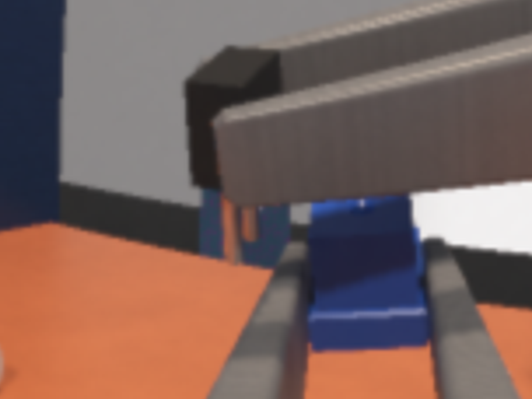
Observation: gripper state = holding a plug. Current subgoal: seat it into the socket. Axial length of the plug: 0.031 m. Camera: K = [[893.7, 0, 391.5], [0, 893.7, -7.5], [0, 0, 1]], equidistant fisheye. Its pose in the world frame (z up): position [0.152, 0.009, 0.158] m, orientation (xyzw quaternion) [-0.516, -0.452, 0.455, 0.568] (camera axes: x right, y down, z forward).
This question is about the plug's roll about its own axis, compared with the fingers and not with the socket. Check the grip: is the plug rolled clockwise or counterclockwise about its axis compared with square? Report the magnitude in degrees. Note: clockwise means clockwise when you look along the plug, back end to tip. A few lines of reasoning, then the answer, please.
Across its tip, its midline runs from (235, 246) to (252, 249)
Square in the fingers, that would run from (234, 249) to (253, 246)
So it's rolled about 29° clockwise
=> 29 deg clockwise
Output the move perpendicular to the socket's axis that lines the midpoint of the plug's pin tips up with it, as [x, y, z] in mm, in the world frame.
[-12.6, 20.5, 7.7]
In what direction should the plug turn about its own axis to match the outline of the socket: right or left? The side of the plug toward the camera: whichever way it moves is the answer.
right
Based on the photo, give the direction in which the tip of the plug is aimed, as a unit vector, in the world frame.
[-0.29, 0.08, -0.95]
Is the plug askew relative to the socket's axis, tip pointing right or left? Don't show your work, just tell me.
left
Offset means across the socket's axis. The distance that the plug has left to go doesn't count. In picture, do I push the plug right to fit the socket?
Yes
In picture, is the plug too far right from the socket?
No
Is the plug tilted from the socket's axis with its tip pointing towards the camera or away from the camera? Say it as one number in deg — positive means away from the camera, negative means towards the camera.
-2
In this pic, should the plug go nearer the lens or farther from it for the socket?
Farther
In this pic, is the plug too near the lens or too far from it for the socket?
Too near
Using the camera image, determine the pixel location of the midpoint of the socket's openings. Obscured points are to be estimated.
(361, 196)
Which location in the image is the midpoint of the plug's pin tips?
(243, 248)
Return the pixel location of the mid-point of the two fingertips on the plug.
(208, 130)
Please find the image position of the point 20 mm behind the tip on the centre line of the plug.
(237, 133)
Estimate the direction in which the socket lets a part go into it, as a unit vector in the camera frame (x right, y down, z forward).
[0.05, 0.96, 0.29]
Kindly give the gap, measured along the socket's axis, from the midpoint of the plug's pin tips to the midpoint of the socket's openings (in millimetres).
1.0
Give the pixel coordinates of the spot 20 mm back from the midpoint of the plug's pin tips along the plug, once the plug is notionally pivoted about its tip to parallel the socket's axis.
(227, 136)
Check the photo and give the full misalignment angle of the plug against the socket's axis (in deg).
5
